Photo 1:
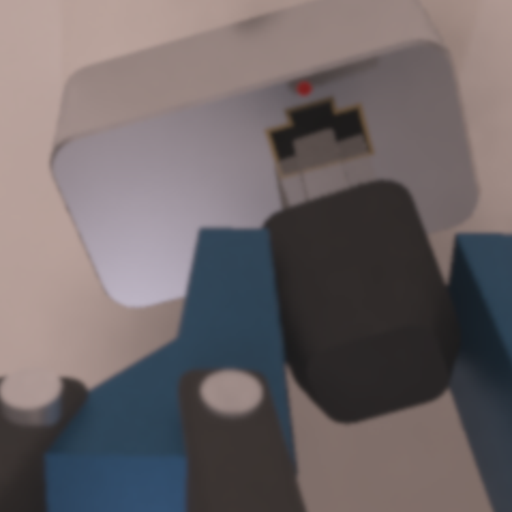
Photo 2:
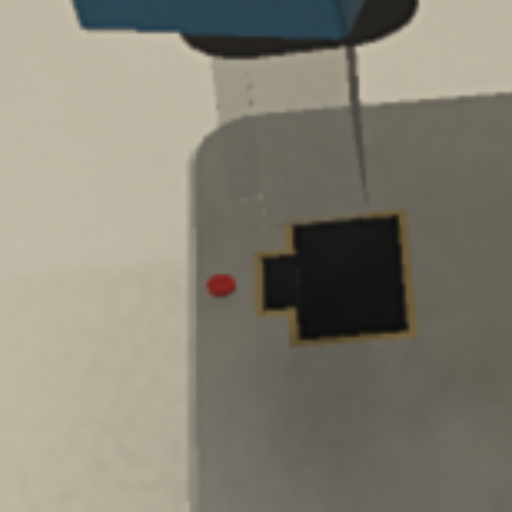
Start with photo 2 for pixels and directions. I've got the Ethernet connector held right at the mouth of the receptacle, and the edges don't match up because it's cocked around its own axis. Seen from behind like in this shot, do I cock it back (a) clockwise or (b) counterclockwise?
a
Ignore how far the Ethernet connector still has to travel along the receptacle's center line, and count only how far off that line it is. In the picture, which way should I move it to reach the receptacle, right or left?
right
